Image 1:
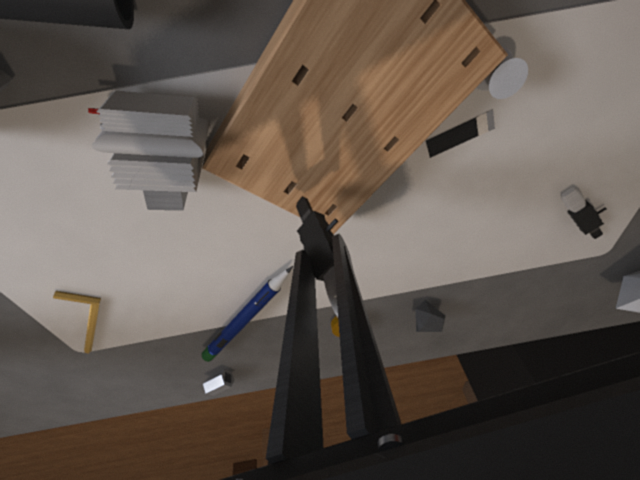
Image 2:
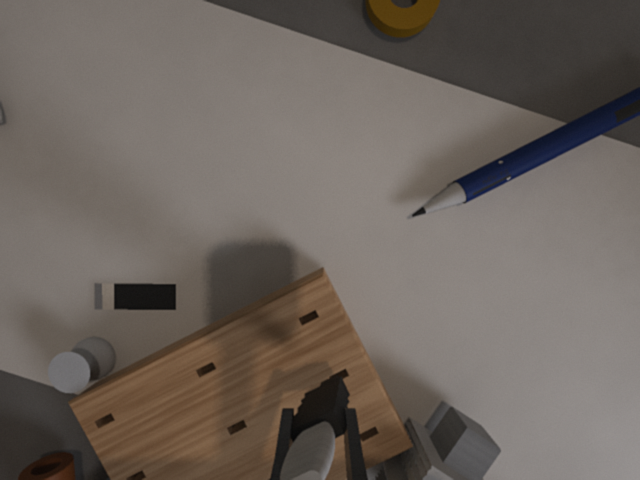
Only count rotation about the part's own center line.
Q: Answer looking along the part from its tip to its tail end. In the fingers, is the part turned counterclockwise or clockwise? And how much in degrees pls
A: Clockwise, 26.1°

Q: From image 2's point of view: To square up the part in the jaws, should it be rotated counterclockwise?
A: No

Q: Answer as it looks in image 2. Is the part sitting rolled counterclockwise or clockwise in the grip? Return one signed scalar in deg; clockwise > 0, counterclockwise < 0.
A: -26.1

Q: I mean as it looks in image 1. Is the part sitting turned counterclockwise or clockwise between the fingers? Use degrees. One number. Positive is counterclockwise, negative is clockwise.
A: 26.1
